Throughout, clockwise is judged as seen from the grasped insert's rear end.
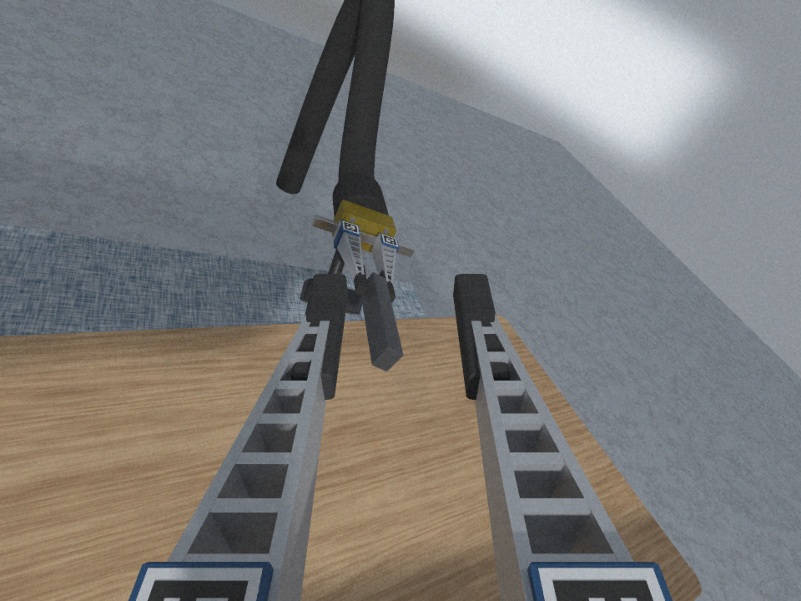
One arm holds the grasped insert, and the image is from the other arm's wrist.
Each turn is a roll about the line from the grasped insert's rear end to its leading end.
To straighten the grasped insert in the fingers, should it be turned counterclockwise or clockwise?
clockwise
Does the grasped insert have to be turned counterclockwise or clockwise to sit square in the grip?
clockwise
